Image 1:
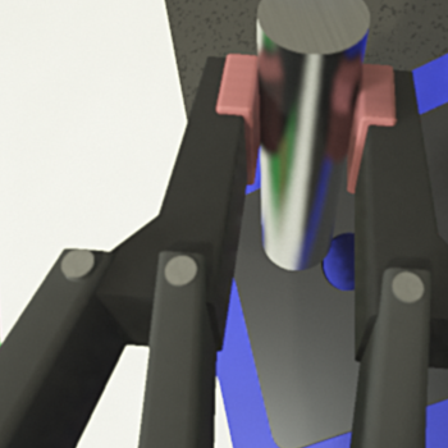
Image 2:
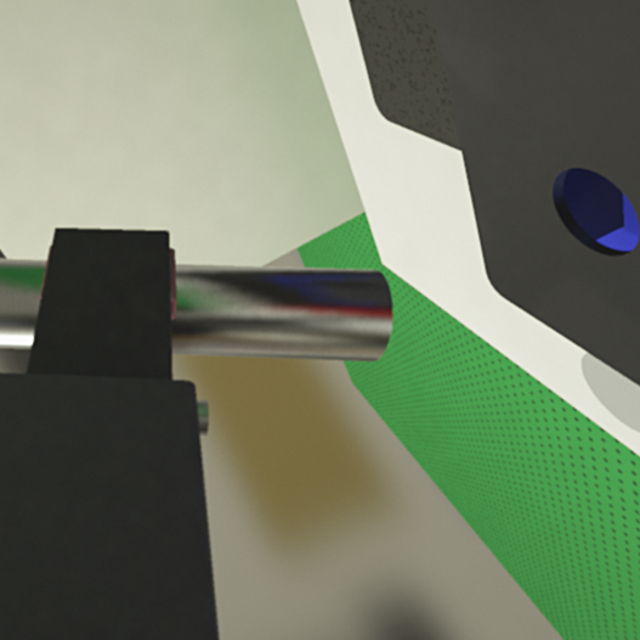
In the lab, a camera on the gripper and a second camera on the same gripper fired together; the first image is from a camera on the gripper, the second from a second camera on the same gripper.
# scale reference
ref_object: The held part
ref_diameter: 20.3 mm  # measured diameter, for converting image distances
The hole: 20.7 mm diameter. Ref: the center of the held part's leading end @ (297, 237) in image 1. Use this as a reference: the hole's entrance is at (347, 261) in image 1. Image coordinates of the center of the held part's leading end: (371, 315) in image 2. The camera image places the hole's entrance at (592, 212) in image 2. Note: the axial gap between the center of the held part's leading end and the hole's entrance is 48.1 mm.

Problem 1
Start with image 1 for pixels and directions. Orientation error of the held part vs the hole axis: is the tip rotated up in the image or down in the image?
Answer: down

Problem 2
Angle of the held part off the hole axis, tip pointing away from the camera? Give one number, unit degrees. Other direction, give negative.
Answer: 17
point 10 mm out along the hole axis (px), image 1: (338, 257)
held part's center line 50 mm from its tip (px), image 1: (305, 131)
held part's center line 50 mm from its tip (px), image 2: (145, 308)
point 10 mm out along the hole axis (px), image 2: (545, 236)
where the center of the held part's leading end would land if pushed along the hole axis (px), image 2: (589, 207)
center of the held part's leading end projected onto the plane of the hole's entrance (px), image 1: (349, 258)
